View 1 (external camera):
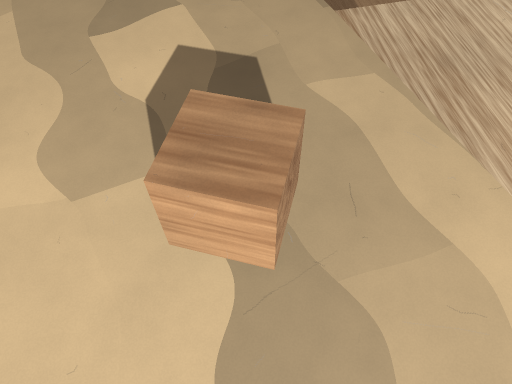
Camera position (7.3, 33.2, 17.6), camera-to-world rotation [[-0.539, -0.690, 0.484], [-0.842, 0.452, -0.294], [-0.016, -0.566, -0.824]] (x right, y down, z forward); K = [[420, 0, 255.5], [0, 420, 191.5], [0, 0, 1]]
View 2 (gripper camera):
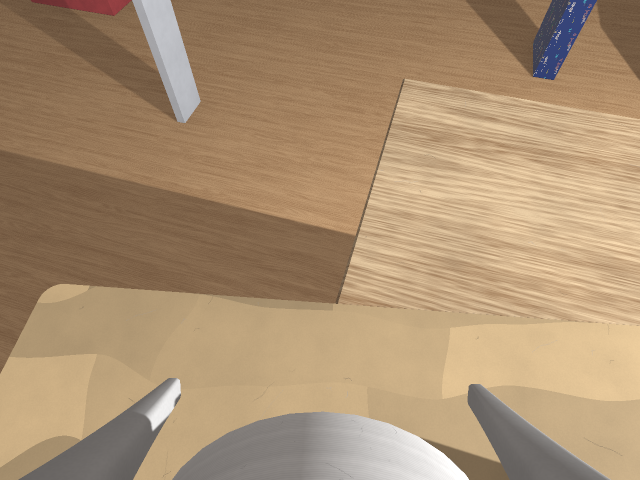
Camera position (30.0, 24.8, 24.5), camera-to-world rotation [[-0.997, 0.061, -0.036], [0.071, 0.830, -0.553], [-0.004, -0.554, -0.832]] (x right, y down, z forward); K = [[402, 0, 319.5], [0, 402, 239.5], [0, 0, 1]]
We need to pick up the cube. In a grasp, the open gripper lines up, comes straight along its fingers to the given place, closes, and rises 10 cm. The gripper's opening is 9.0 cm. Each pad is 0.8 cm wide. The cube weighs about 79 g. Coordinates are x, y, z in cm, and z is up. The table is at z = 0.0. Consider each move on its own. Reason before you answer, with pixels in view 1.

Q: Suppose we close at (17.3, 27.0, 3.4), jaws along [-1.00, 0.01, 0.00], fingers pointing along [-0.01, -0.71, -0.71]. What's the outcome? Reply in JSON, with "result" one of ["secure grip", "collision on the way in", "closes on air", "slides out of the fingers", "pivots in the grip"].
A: Open fingertips: (208, 93) and (319, 228)
Their height above the table: 3.4 cm
Way in: clear.
The fingers overlap it by 2.8 cm from their tips.
Width at the pads: 7.1 cm
Once gripped, the pads press on it head-on.
Weight: about 79 g
Center of mass: (233, 181)
The pads can hold that.
Answer: {"result": "secure grip"}

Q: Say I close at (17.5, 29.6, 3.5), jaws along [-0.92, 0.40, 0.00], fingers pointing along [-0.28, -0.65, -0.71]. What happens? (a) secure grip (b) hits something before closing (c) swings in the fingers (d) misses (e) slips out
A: Open fingertips: (193, 101) and (212, 274)
Their height above the table: 3.5 cm
Way in: clear.
The fingers overlap it by 2.5 cm from their tips.
Width at the pads: 5.4 cm
Once gripped, the pads press on it about 10° from head-on.
Weight: about 79 g
Center of mass: (233, 181)
The pads can hold that.
Answer: a
